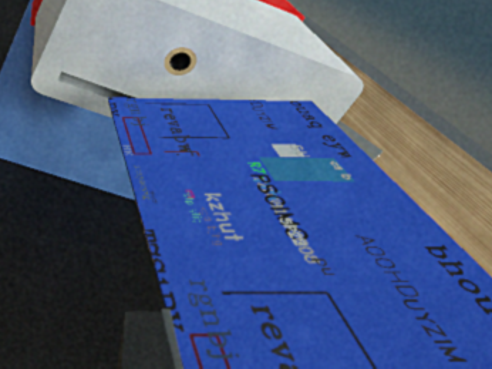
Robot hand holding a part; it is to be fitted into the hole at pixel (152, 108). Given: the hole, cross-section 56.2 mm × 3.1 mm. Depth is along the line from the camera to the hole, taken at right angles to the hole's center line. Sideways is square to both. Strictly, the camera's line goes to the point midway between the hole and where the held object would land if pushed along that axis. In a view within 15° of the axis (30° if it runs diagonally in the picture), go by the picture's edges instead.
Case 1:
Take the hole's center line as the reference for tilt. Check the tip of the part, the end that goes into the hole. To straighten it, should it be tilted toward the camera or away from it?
Toward the camera
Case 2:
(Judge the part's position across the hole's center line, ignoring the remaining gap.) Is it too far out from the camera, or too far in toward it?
Too far in toward the camera, 0.9 mm.
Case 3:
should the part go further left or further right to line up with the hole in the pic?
further left
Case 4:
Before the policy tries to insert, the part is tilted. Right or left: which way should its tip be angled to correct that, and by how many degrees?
Right, 3.7 degrees
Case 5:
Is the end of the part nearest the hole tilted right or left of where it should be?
left
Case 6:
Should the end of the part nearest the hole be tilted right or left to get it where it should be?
right
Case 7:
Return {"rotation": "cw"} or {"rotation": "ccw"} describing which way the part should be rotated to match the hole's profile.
{"rotation": "cw"}
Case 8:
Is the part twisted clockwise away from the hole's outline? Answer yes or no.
No
